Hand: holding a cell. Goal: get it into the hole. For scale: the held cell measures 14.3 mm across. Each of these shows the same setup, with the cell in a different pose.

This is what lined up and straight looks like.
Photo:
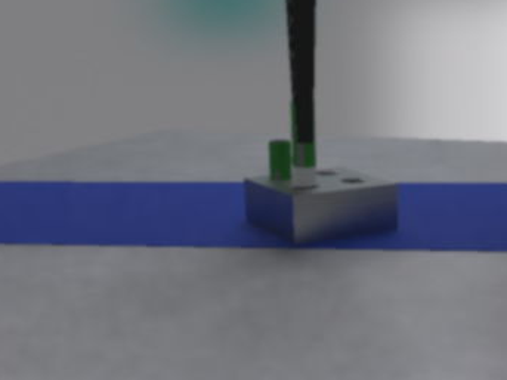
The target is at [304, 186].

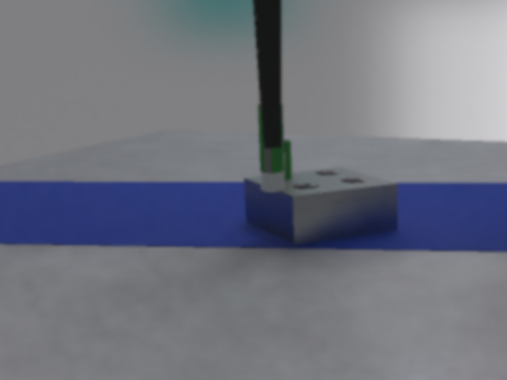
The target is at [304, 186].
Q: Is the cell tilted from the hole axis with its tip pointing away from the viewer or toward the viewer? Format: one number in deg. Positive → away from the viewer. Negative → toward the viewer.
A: 9
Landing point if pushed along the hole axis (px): [272, 190]
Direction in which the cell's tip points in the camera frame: [0.01, 0.90, 0.44]

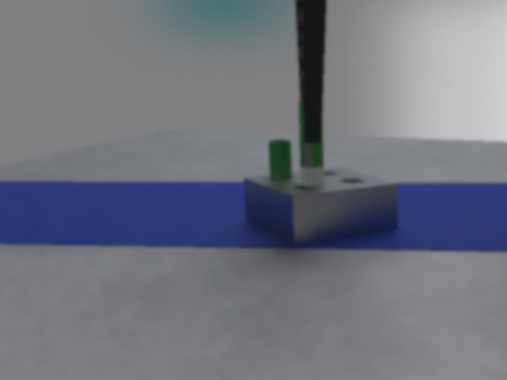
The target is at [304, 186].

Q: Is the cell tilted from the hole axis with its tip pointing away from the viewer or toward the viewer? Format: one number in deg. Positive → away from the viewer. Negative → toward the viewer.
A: 0
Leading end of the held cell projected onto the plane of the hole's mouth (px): [312, 185]
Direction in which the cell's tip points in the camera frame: [0.03, 0.96, 0.29]

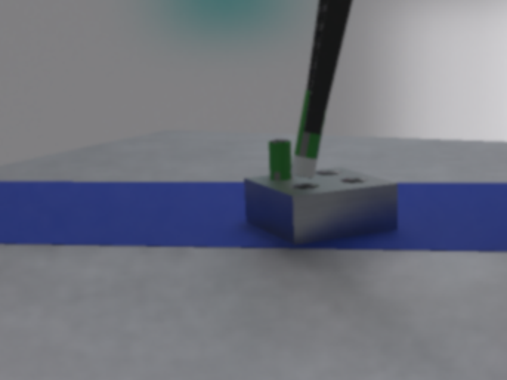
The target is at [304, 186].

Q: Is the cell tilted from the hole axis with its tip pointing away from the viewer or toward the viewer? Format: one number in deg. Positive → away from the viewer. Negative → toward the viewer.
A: -1
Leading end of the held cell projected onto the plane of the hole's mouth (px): [302, 185]
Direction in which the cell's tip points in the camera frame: [-0.18, 0.95, 0.27]

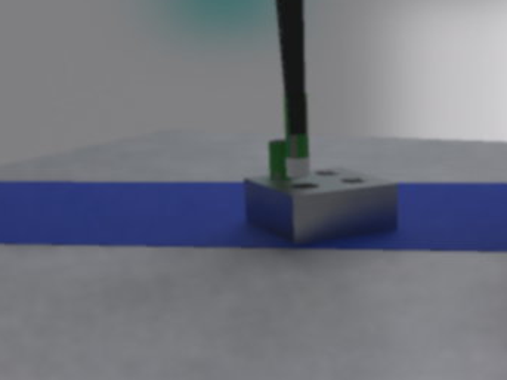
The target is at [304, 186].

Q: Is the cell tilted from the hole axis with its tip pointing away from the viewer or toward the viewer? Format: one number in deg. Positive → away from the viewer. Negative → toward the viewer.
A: 0
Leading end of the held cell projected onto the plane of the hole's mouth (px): [298, 182]
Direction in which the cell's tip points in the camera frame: [0.03, 0.96, 0.29]

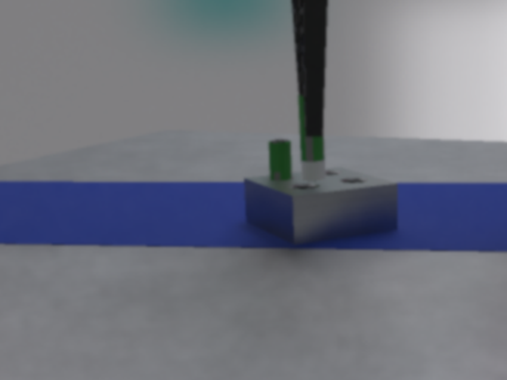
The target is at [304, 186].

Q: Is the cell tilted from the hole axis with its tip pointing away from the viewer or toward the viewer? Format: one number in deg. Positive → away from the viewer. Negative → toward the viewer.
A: 3
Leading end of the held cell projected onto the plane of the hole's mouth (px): [314, 185]
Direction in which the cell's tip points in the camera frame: [0.05, 0.94, 0.34]

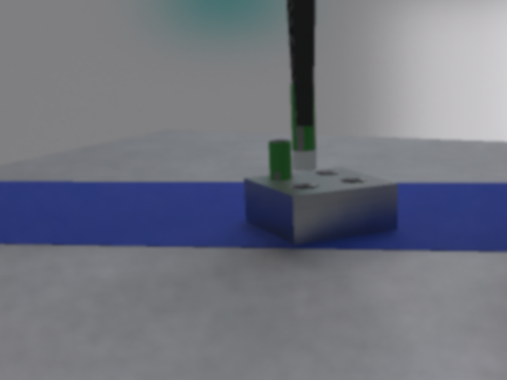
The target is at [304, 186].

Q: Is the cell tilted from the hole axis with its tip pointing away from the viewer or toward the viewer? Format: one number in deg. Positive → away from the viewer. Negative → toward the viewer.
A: 0
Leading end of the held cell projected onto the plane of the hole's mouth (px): [305, 186]
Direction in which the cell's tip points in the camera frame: [0.03, 0.96, 0.29]

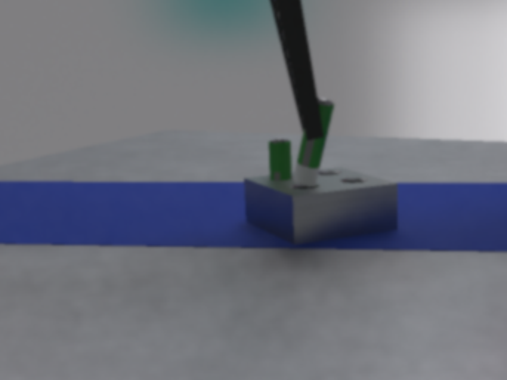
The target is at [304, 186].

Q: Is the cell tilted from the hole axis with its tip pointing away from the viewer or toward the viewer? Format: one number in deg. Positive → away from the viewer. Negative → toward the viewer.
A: 11
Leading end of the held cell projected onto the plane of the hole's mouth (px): [304, 186]
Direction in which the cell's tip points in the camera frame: [-0.21, 0.87, 0.45]
